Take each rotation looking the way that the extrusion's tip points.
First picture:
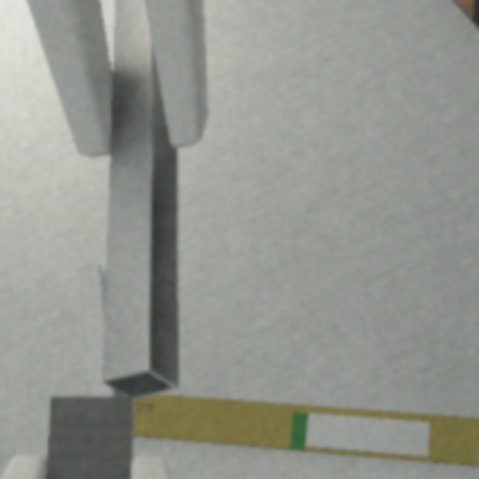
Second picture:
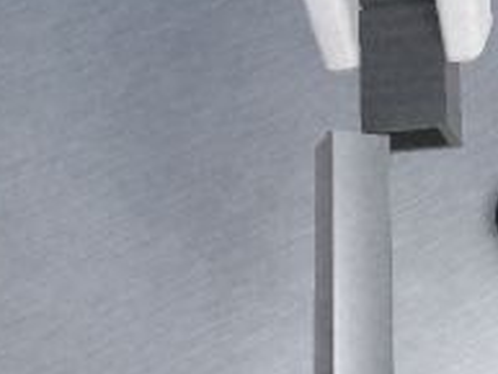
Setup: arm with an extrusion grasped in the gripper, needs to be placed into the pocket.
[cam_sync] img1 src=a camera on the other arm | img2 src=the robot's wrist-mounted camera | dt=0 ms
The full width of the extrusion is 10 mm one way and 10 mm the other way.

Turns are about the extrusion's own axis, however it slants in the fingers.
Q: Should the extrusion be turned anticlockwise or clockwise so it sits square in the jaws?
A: Anticlockwise
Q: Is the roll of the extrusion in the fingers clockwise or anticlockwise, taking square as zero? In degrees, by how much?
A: Clockwise, 21.5°
